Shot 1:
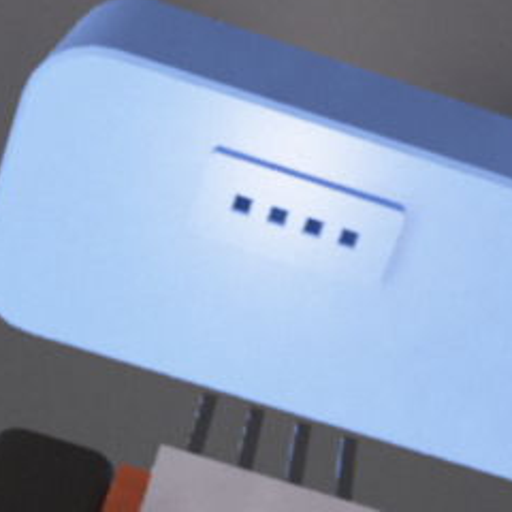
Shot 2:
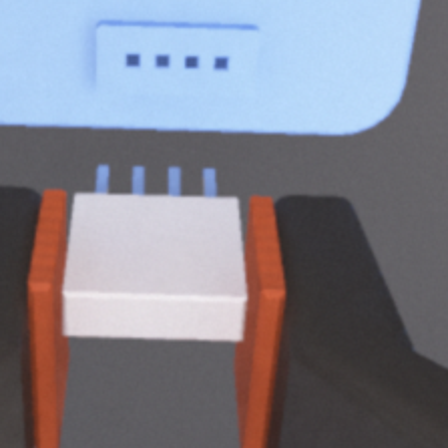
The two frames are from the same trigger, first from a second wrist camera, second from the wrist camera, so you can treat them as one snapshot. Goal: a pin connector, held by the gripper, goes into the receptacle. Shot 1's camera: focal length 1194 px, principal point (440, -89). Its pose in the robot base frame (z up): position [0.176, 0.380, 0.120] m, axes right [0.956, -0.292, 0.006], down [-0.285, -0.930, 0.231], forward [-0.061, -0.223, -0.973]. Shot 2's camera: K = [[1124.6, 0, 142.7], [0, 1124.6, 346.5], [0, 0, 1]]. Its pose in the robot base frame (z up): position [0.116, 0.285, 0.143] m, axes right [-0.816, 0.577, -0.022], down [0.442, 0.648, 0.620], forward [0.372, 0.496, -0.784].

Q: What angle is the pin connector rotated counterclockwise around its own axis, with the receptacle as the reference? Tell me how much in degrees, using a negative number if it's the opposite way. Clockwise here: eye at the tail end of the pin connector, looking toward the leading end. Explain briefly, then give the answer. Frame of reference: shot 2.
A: Across its leading end, its midline runs from (98, 170) to (214, 173)
Matched to the receptacle, that would run from (98, 170) to (214, 173)
So it's rolled about 0°
So: 0

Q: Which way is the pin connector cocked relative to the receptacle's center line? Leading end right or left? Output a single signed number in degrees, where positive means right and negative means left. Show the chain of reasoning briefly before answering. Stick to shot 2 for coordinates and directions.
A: Leading end at (156, 172)
20 mm back along its center line: (154, 287)
If it were straight, that would be at (153, 288)
The difference has a component of 1.2 px right
At about 11.68 px/mm, that's 1.2 / 11.68 = 0.1 mm
Its tail end leans asin(0.1 / 20) = 0° that way
So: 0

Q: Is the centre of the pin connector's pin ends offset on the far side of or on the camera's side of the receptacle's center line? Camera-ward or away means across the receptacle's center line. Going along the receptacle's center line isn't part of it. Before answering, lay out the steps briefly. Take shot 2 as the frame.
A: Shot 2: leading end at (156, 172), receptacle at (176, 62)
Shot 1: leading end at (279, 421), receptacle at (295, 222)
Let g be the gap along the axis, d the offset away from shot 2's camera, and s the offset to the right in shot 2
s ≈ -2.1 mm
In shot 2 it looks 10.6 mm out along the axis: 0.41 g + 0.91 d + 0.02 s = 10.6
In shot 1 it looks 13.8 mm out along the axis: 0.48 g - 0.88 d - 0.07 s = 13.8
Solving: g = 27.3 mm, d = -0.6 mm
So: camera's side
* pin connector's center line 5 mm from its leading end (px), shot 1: (269, 469)
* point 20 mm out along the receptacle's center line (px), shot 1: (266, 346)
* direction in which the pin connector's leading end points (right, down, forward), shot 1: [0.00, -0.23, 0.97]
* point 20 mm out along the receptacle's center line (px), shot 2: (177, 142)
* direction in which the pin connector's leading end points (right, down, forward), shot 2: [0.02, -0.62, 0.79]
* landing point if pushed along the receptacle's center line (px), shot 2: (159, 57)
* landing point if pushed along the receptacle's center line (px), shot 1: (315, 234)
